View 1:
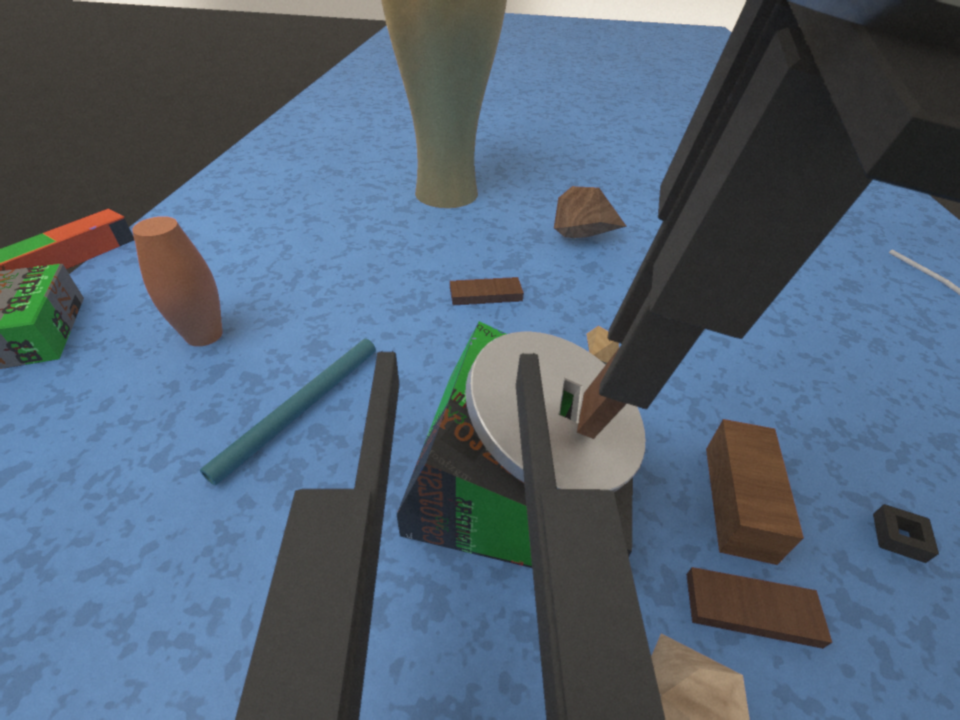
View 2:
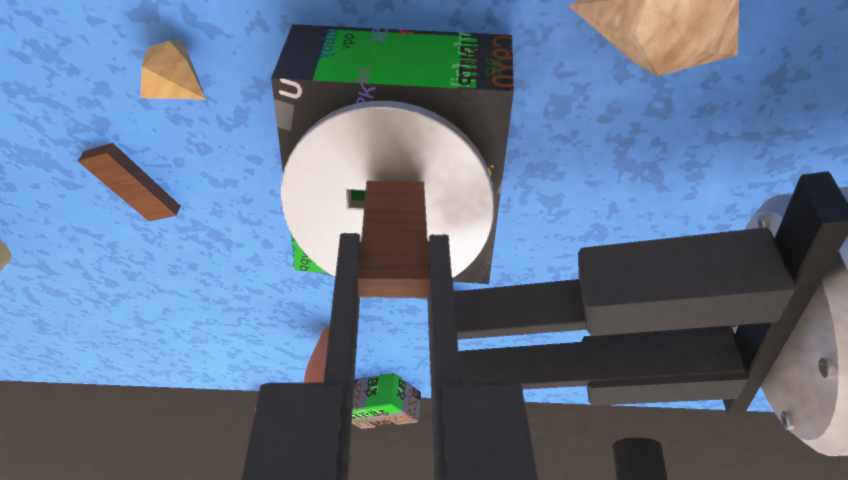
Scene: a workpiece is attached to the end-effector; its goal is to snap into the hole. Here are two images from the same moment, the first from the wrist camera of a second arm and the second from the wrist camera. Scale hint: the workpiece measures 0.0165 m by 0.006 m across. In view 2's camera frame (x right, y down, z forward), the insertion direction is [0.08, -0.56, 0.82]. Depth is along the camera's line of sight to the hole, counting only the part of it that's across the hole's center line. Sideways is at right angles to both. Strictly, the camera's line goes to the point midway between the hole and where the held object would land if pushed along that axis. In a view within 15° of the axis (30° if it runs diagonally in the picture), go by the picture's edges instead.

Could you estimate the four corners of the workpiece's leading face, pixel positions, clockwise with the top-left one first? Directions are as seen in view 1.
(583, 392), (599, 399), (593, 439), (576, 432)

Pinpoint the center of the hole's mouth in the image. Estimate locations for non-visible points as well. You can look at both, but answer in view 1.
(570, 399)

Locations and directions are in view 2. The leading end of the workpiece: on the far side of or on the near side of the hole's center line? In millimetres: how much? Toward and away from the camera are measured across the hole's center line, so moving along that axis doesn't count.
Near side, 7.0 mm

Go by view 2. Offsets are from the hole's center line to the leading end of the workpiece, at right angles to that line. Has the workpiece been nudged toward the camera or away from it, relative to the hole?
Toward it

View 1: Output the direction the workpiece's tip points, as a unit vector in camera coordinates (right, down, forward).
[-0.26, 0.58, 0.77]

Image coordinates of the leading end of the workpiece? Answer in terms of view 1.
(588, 415)

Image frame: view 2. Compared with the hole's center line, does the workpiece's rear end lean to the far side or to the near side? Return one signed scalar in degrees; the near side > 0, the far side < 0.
-3

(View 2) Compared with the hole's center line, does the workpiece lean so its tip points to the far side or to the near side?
Near side

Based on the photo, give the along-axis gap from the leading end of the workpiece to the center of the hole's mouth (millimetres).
2.7 mm

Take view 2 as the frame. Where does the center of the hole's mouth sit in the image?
(375, 201)

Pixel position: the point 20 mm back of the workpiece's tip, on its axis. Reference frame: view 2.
(394, 232)

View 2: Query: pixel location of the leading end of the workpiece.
(395, 189)

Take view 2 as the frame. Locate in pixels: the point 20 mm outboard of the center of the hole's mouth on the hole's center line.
(365, 238)

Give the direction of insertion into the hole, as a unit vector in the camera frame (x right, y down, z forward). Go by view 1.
[-0.35, 0.63, 0.69]

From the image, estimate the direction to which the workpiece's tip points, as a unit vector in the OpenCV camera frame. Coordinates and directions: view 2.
[-0.03, -0.63, 0.78]

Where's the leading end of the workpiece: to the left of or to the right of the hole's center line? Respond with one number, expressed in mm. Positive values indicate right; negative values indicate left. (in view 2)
4.7

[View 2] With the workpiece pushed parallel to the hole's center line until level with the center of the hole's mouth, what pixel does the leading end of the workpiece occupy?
(396, 185)

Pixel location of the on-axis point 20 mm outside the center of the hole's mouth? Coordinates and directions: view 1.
(601, 362)

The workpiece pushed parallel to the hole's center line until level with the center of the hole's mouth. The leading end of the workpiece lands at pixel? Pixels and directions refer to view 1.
(584, 419)

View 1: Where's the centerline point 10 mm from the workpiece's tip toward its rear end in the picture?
(602, 399)

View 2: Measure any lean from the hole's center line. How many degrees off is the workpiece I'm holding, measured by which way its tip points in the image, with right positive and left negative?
-7°

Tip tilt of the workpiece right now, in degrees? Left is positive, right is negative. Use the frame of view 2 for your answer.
+7°

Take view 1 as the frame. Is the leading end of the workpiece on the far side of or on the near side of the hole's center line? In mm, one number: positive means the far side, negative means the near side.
-3.3

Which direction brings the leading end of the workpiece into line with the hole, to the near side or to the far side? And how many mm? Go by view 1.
Far side, 3.3 mm
